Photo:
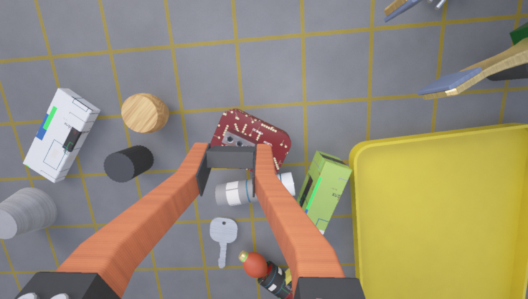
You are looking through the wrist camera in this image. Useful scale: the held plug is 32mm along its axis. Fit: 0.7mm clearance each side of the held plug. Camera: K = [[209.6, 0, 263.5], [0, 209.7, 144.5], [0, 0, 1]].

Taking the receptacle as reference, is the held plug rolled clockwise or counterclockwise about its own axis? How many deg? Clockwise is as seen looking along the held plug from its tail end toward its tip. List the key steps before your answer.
Across its tip, its midline runs from (224, 147) to (252, 148)
Matched to the receptacle, that would run from (225, 141) to (250, 153)
So it's rolled about 24° counterclockwise
=> 24 deg counterclockwise
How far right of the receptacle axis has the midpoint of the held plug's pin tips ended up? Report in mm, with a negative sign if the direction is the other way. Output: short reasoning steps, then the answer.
Tip at (238, 147), receptacle at (239, 143)
Gap along the axis ≈ 17.2 mm
Pushed straight in, it lands at (242, 142)
Its miss has a component of 2.5 px right
Scale that way ≈ 1.31 px/mm
Offset = 2.5 / 1.31 = 1.9 mm
=> +1.9
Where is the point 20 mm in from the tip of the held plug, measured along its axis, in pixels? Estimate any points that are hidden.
(233, 154)
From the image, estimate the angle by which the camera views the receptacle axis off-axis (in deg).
15
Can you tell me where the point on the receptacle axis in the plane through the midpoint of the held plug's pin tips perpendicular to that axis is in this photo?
(235, 148)
